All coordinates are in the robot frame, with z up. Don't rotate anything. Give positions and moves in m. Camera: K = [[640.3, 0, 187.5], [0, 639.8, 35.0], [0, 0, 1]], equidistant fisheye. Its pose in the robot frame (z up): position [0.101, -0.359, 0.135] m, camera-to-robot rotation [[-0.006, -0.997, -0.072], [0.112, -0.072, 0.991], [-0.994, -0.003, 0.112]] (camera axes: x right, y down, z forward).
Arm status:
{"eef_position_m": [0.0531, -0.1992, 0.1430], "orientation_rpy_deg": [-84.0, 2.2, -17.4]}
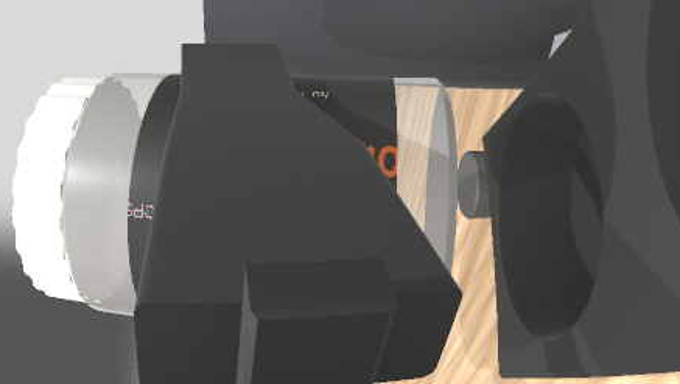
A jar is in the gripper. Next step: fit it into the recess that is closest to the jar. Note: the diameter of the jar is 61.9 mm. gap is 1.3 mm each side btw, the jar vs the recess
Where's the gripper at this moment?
[0.0531, -0.1992, 0.1430]

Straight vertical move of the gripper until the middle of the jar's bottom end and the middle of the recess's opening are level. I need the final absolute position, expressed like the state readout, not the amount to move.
[0.0531, -0.1992, 0.1114]

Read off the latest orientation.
[-84.0, 2.2, -17.4]
